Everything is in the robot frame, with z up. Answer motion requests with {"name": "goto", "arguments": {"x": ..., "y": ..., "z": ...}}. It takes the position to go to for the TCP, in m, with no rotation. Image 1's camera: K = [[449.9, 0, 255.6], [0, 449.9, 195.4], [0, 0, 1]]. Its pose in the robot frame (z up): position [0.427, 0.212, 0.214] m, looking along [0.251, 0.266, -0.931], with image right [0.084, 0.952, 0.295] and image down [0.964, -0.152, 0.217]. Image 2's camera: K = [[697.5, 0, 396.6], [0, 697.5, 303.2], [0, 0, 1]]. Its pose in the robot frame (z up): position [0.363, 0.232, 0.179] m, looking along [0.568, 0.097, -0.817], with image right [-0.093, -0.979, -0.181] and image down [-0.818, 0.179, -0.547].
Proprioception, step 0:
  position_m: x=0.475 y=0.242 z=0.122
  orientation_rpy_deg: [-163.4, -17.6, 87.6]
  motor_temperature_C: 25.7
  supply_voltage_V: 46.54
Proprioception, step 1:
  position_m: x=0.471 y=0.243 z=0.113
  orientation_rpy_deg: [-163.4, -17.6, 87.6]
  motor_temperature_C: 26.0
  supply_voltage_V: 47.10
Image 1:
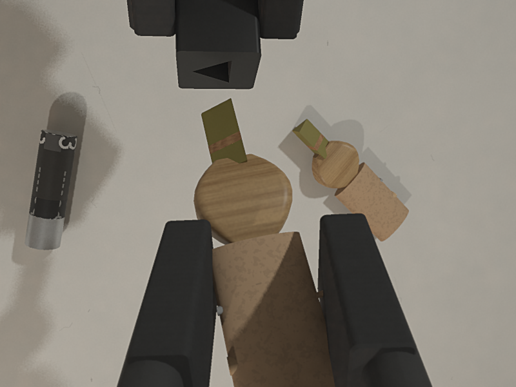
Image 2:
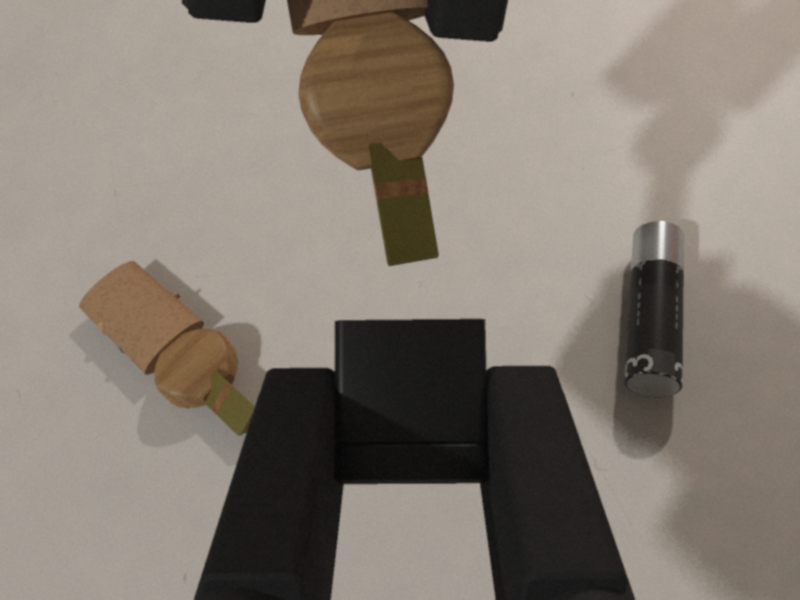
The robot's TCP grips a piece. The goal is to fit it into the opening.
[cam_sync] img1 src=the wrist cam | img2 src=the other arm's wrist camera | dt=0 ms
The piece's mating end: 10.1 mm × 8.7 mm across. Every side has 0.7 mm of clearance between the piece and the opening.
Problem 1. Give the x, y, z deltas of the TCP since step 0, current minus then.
x=-0.004 y=0.001 z=-0.009

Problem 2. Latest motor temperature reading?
26.0 C

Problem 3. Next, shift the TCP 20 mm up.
{"name": "goto", "arguments": {"x": 0.471, "y": 0.243, "z": 0.133}}
